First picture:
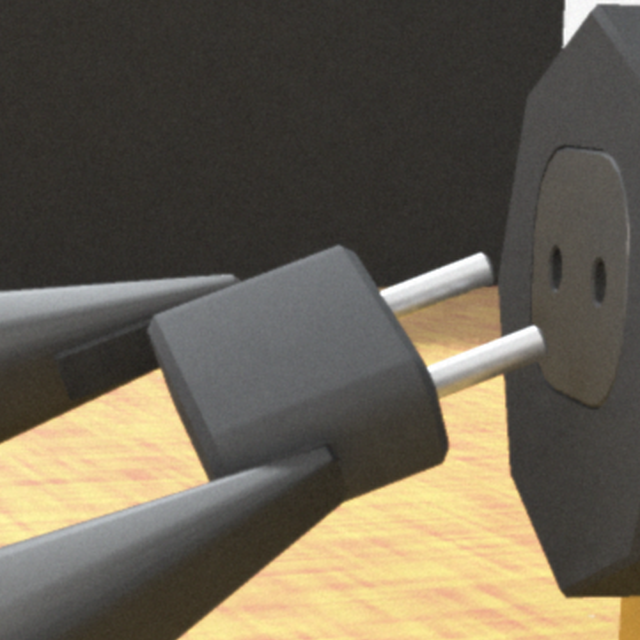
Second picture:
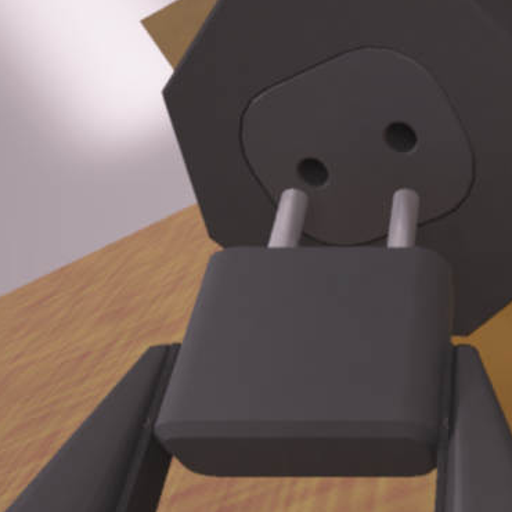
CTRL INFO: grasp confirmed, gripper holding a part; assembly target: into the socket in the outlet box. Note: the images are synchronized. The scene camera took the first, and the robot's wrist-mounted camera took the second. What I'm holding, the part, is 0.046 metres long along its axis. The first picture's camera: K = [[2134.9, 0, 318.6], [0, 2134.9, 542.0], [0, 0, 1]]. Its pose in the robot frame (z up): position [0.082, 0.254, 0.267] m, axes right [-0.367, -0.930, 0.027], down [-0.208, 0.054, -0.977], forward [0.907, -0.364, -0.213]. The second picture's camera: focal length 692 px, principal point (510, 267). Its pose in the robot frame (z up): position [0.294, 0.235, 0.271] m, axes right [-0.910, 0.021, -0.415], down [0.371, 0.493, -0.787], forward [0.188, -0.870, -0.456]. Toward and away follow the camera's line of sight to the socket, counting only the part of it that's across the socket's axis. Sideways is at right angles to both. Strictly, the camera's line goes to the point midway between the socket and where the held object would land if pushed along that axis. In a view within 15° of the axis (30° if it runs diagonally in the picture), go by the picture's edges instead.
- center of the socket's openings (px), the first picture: (576, 275)
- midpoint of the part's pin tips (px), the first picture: (515, 303)
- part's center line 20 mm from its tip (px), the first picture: (376, 357)
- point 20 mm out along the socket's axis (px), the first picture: (429, 273)
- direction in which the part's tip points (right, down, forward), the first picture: [0.93, -0.36, 0.09]
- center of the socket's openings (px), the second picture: (355, 156)
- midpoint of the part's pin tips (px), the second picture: (351, 195)
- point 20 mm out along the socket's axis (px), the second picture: (312, 211)
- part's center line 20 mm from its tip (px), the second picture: (333, 292)
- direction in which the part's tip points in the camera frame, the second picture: [0.00, -0.80, 0.59]
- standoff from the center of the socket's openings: 8.2 mm
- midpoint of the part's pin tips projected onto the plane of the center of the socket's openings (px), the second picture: (366, 174)
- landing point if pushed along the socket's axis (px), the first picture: (574, 303)
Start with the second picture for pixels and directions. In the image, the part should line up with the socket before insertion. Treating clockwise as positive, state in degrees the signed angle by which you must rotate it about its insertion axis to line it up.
-26°
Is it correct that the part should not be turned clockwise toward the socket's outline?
Yes
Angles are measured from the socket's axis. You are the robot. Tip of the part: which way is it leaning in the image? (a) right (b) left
b
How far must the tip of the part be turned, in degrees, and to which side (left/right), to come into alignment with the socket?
19 degrees, right
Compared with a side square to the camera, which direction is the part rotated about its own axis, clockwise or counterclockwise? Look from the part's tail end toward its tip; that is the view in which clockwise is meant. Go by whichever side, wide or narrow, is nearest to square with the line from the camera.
counterclockwise
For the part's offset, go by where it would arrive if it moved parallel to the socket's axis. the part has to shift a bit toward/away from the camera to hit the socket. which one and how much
toward, 1.6 mm
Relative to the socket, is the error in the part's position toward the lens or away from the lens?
Away from the lens
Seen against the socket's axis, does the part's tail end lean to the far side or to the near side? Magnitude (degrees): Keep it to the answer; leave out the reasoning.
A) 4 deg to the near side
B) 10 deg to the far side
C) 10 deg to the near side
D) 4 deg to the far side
B
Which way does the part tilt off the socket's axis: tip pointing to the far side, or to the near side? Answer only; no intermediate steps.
near side
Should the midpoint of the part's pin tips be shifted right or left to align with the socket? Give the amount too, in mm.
3.4 mm left
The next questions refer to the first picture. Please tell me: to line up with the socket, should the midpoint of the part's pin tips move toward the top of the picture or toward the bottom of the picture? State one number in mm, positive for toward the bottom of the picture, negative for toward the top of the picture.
-3.8
